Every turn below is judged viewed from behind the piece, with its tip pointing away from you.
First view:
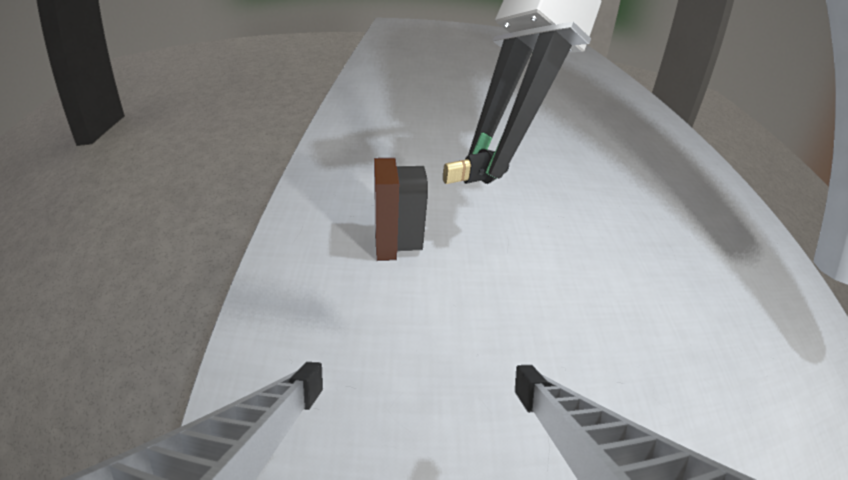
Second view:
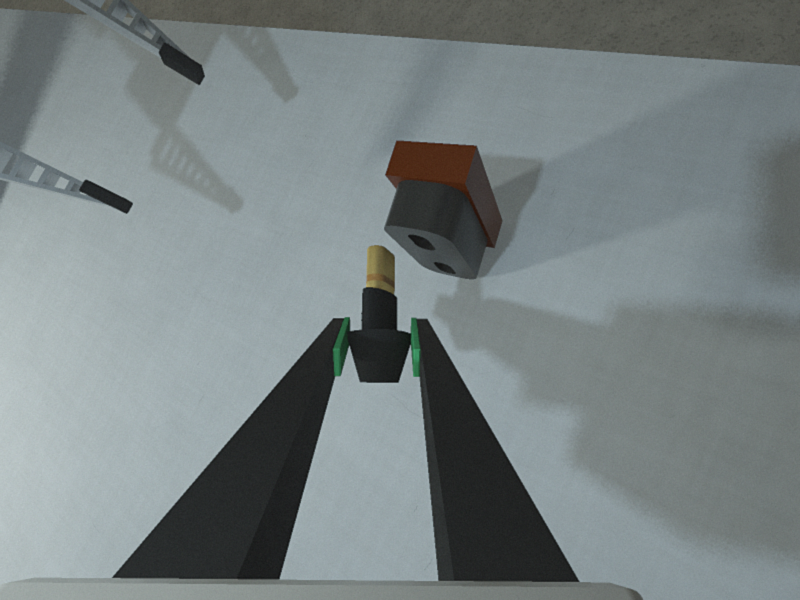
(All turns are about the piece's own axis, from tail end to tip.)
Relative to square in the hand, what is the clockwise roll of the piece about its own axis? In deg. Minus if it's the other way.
-22
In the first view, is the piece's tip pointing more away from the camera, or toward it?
Toward
